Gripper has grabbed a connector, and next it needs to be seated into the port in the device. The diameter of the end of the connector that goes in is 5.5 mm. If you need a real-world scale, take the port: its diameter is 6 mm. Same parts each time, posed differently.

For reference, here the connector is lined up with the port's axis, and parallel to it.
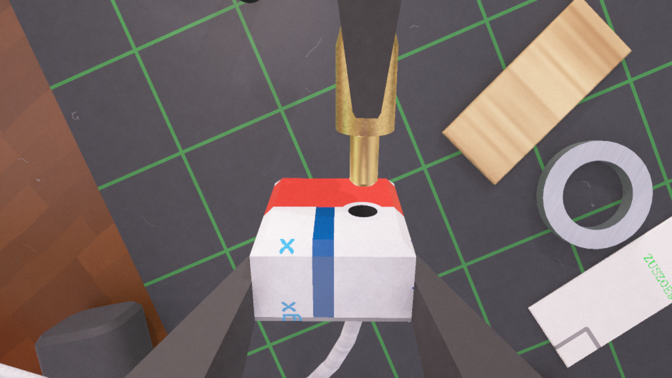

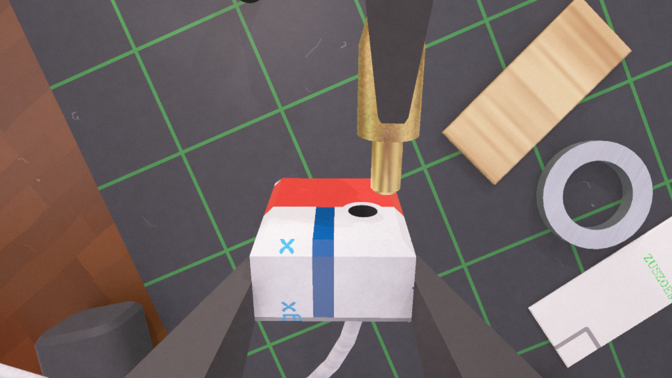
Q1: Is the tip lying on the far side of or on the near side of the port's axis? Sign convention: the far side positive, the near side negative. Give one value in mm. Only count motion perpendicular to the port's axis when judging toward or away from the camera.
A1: -4.5
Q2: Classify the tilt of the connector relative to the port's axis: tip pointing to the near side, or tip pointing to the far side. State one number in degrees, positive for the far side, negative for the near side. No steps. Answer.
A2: 0.0
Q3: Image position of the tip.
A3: (385, 191)
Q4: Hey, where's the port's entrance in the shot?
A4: (362, 211)
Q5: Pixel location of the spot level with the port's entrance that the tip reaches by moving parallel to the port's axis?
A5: (383, 221)
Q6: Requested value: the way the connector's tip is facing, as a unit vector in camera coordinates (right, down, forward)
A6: [0.00, 0.93, 0.37]
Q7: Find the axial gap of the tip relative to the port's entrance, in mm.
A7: 6.4

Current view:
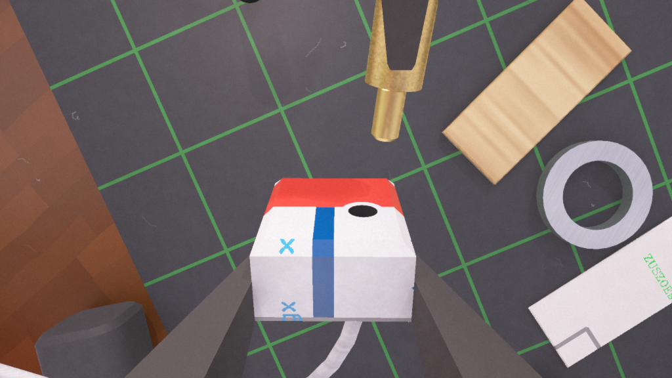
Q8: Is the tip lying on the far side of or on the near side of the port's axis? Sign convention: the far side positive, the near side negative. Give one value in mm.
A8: 5.9
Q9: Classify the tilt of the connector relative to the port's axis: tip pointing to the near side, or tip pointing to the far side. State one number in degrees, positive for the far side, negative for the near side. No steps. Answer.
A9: 2.7
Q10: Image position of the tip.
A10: (384, 138)
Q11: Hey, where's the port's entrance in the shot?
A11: (362, 211)
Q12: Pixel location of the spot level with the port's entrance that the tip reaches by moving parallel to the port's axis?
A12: (381, 200)
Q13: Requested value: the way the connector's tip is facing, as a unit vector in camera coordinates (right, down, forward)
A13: [-0.11, 0.90, 0.43]
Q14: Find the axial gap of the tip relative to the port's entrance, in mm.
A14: 13.6

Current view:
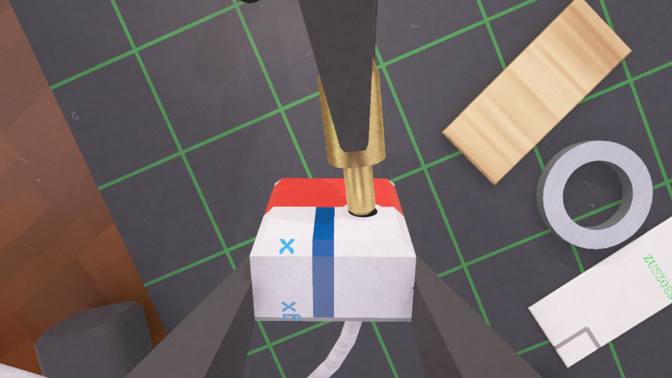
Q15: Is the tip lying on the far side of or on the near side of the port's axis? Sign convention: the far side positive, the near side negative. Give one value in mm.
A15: -1.6
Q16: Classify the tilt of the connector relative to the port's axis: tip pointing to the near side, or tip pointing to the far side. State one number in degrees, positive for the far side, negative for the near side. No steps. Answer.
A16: -0.1
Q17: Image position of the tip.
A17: (362, 211)
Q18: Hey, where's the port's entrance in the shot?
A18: (362, 211)
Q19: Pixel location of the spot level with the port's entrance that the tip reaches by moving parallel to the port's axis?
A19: (362, 214)
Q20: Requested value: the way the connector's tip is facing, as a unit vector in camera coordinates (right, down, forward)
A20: [0.12, 0.92, 0.36]
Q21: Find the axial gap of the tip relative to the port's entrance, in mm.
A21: 0.8

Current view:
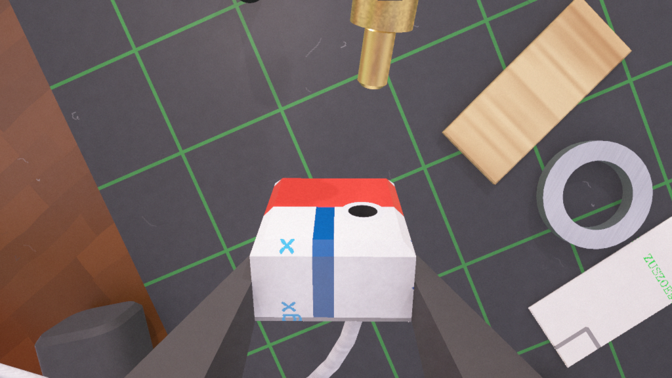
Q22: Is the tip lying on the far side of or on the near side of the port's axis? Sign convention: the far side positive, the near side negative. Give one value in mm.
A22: 2.1
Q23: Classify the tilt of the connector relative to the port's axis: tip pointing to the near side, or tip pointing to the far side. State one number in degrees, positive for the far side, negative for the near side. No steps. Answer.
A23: 8.5
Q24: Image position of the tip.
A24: (371, 85)
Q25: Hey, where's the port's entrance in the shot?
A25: (362, 211)
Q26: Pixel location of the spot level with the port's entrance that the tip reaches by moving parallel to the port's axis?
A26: (367, 207)
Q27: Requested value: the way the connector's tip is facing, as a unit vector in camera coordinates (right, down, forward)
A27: [-0.11, 0.85, 0.51]
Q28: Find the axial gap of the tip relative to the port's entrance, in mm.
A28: 24.7

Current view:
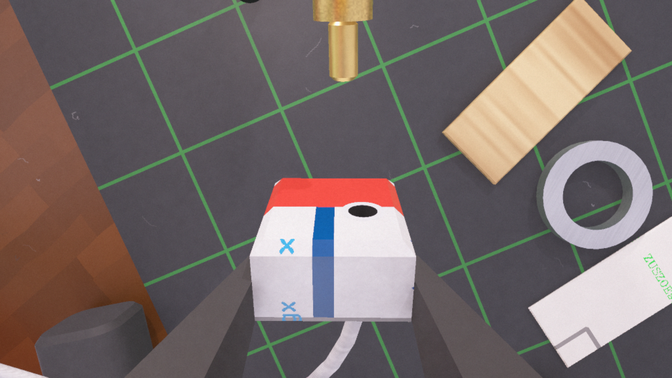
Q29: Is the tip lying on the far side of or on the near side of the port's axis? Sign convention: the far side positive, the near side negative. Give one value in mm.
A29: 6.3
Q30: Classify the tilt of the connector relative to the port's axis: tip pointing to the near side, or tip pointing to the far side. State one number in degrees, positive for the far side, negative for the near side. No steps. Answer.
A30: 2.4
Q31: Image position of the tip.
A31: (343, 79)
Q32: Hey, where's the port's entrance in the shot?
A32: (362, 211)
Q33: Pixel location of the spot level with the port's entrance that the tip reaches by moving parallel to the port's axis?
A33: (342, 198)
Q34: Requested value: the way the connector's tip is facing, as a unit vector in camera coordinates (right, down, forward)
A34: [0.02, 0.91, 0.41]
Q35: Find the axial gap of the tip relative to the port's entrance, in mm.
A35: 25.2

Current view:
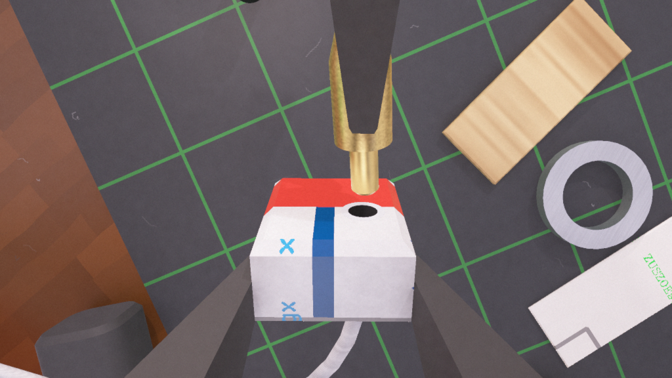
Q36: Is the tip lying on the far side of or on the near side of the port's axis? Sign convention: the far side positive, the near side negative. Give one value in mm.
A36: 1.2
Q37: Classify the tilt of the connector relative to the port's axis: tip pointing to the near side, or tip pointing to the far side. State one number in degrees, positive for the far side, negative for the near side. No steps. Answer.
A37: 6.8
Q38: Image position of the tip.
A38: (365, 190)
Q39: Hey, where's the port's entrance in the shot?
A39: (362, 211)
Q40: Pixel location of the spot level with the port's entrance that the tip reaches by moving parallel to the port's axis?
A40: (364, 208)
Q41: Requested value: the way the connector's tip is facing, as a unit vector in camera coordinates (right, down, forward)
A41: [0.07, 0.88, 0.48]
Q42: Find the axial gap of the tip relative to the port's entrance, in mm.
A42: 3.9

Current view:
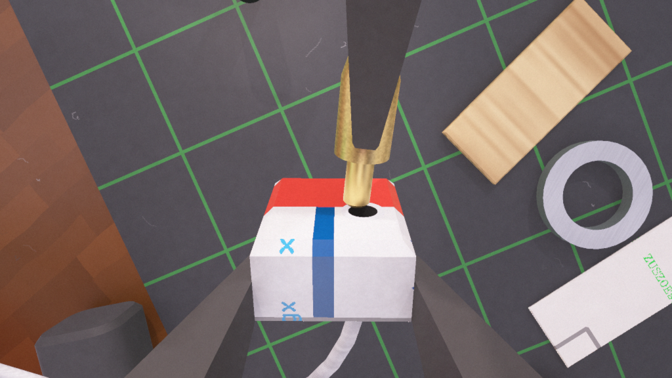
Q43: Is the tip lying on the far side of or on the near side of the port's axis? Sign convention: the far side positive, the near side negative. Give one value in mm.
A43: 2.8
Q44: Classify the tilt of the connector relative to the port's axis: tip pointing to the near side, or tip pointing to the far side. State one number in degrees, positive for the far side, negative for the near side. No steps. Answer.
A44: 2.1
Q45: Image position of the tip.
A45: (355, 203)
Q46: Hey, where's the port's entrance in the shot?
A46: (362, 211)
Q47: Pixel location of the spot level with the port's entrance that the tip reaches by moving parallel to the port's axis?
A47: (355, 205)
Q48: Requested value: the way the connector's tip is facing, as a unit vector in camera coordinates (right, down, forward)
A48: [-0.09, 0.91, 0.41]
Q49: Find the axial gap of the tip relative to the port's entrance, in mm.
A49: 0.3
